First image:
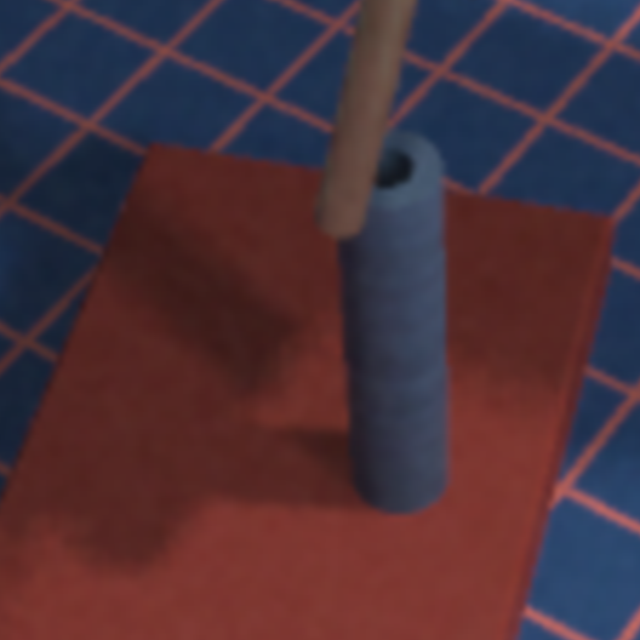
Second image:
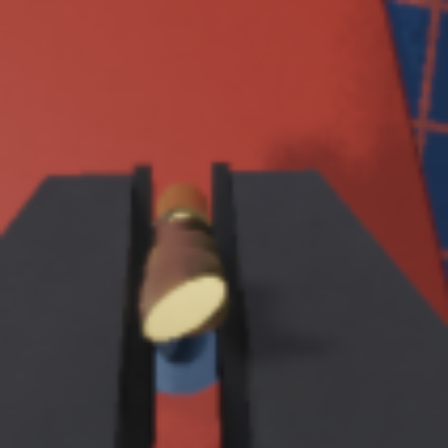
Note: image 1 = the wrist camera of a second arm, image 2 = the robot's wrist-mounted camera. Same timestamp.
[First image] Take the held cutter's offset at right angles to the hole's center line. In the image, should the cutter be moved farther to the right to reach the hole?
Yes

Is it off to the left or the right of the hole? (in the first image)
left

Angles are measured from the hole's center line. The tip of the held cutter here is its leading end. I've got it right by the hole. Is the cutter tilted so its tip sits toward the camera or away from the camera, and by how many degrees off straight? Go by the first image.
Tip toward the camera, 3.0°

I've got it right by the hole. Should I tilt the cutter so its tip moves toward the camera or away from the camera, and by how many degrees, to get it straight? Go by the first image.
Tip away from the camera, 3.0°

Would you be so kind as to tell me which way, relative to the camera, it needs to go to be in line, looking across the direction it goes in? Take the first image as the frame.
Away from the camera

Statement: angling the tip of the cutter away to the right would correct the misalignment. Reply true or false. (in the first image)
true

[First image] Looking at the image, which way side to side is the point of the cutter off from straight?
Left

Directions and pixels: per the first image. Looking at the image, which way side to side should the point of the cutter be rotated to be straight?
Right
